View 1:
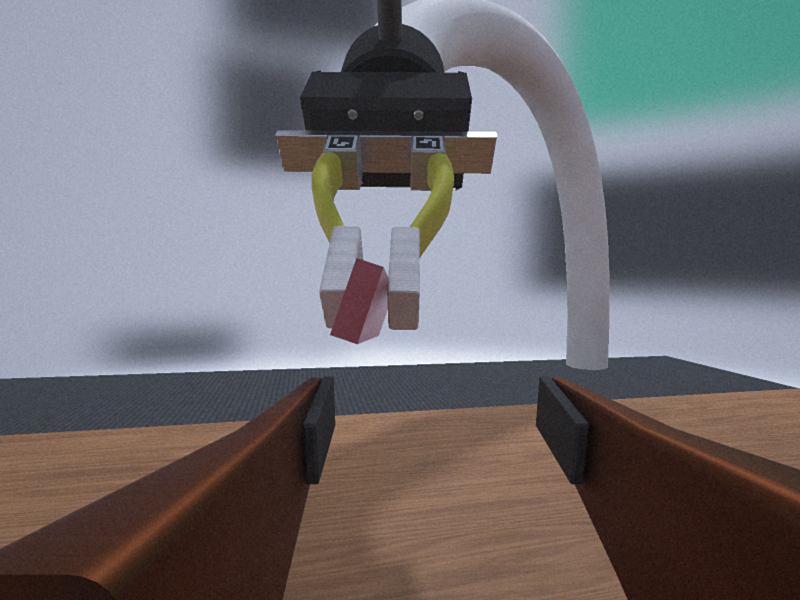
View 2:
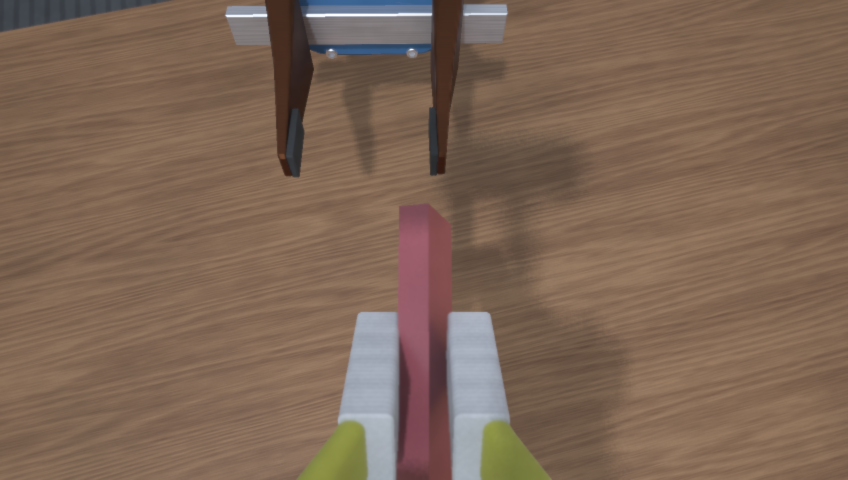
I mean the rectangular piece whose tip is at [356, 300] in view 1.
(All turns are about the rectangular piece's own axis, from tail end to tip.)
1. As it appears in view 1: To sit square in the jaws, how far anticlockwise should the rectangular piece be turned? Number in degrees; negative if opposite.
18
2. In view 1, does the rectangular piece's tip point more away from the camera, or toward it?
toward
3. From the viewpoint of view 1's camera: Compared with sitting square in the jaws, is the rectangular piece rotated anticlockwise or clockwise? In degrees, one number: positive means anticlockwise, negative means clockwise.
-18
